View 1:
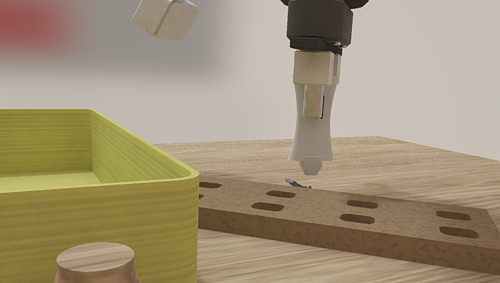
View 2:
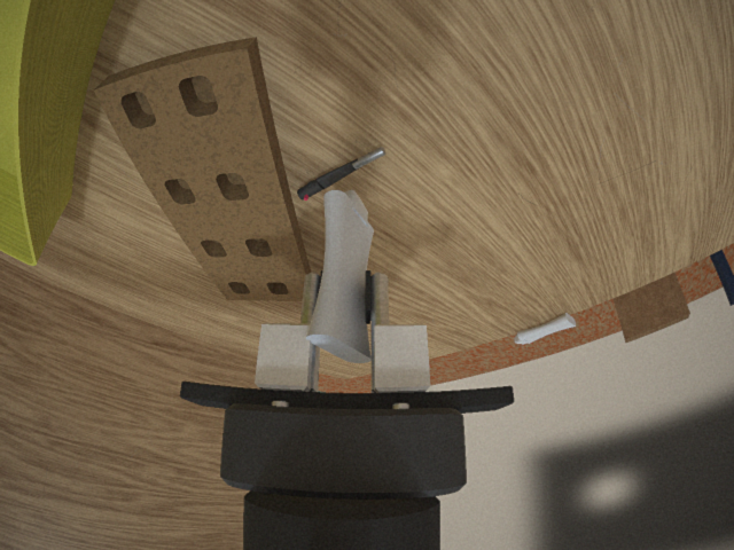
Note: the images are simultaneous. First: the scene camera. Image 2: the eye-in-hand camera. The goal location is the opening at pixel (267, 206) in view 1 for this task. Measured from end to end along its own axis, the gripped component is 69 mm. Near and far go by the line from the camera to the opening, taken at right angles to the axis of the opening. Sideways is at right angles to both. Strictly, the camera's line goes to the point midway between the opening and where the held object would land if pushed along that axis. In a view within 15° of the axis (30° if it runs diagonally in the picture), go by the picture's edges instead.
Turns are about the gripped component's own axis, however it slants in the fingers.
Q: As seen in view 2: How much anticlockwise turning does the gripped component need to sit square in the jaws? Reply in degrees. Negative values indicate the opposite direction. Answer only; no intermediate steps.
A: -27
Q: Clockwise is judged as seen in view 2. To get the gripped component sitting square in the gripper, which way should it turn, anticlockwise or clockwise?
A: clockwise
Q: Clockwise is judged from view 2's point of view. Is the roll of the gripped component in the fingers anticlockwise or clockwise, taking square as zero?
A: anticlockwise
